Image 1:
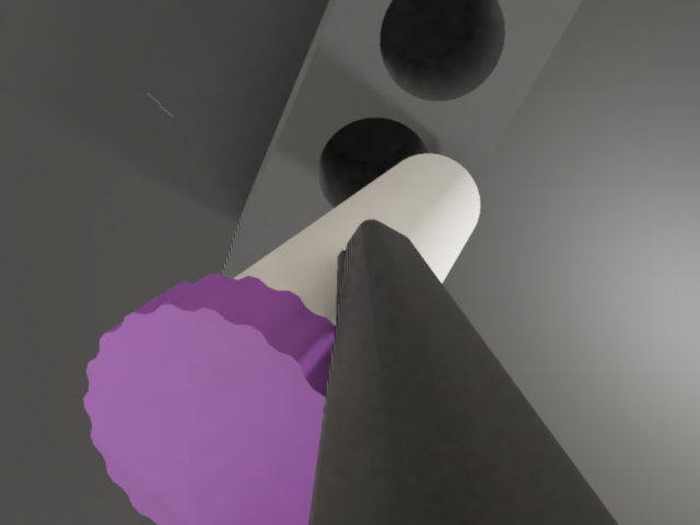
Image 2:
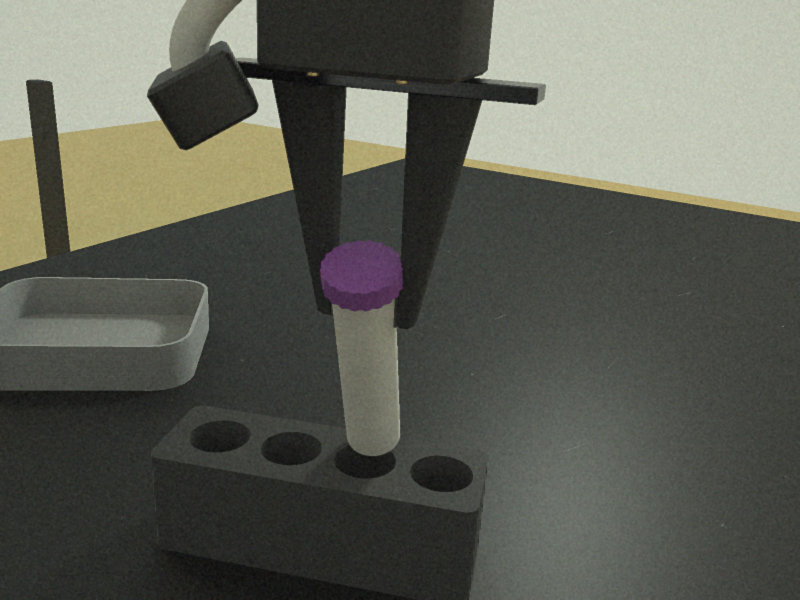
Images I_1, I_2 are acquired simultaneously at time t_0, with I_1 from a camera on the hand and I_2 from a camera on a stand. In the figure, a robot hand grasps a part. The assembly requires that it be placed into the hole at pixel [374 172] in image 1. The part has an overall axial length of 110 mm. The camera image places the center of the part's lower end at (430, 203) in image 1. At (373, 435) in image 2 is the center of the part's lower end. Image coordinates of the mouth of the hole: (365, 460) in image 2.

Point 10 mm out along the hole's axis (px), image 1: (376, 187)
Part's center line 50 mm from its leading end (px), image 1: (372, 264)
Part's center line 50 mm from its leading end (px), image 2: (368, 367)
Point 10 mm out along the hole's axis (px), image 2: (365, 442)
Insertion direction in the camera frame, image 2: [-0.06, 0.93, 0.37]
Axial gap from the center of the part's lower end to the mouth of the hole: 5 mm
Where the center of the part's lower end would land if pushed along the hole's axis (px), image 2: (373, 443)
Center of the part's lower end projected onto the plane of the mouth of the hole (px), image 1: (428, 196)
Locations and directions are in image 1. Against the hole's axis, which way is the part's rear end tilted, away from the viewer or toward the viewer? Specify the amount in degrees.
Toward, 13 degrees
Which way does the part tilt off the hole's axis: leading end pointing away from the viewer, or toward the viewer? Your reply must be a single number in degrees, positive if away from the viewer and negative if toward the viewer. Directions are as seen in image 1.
13
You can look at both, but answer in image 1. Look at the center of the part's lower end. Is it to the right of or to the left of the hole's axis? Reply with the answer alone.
Right
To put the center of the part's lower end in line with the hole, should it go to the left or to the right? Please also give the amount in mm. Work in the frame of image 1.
Left, 13 mm
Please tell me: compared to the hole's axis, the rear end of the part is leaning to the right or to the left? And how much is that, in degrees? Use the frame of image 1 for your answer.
Left, 17 degrees
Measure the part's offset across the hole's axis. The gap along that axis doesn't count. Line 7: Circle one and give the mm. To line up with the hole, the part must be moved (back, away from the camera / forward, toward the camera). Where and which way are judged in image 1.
Forward, toward the camera, 10 mm
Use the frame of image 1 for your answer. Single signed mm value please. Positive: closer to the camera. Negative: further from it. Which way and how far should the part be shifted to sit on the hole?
10
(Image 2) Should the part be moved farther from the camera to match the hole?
No
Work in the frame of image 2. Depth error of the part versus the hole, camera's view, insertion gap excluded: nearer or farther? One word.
farther
